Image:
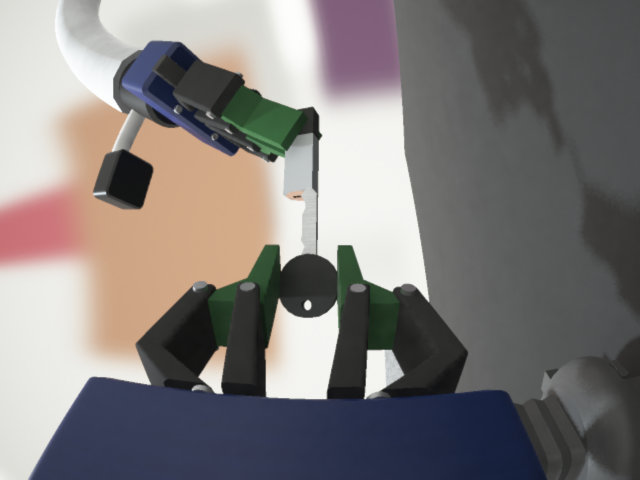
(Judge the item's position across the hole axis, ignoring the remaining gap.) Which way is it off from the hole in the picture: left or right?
Right
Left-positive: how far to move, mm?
4 mm
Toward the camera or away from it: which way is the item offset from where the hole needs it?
Toward
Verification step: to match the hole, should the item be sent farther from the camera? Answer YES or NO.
YES
